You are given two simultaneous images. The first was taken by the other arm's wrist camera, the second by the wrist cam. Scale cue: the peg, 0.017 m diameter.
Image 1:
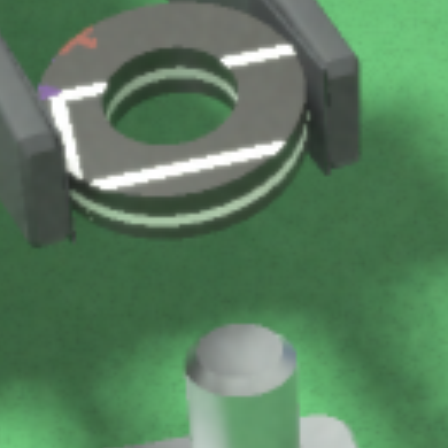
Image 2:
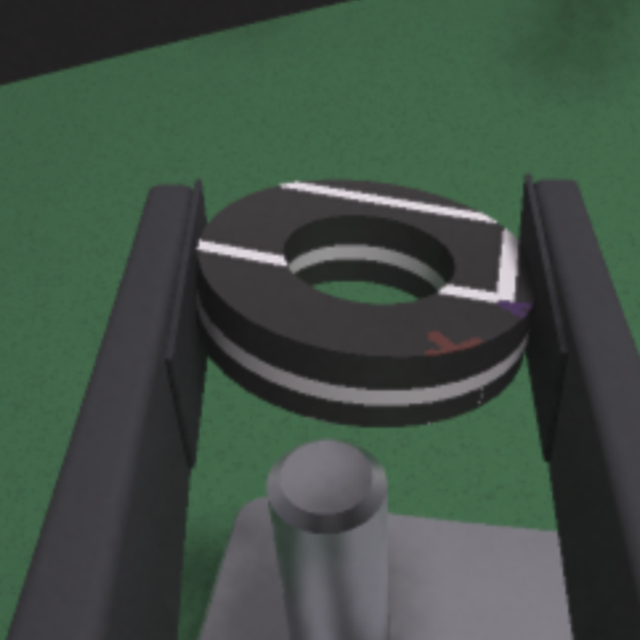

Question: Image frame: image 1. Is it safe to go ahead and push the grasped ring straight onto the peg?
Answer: Not yet. Tilt the grasped ring's upper end 3° to the right and 13° away from the viewer, pivoting on its bottom. Shift the grasped ring 6.9 mm to the right and 3.2 mm toward the viewer. Then guide it straight on.
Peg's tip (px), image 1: (239, 350)
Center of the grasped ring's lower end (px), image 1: (176, 140)
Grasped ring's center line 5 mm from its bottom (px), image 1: (173, 115)
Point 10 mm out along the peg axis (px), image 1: (236, 297)
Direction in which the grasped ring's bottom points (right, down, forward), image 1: [0.07, 0.64, 0.77]
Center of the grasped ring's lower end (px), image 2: (361, 325)
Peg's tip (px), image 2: (326, 476)
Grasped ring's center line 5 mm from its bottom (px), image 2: (365, 287)
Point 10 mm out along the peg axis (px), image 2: (322, 432)
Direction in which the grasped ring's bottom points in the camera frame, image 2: [-0.13, 0.92, 0.37]
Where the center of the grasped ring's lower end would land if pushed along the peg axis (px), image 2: (366, 506)
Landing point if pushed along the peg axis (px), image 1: (192, 340)

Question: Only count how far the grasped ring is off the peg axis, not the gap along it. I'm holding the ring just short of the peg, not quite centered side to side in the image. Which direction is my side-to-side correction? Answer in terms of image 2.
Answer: Leftward.
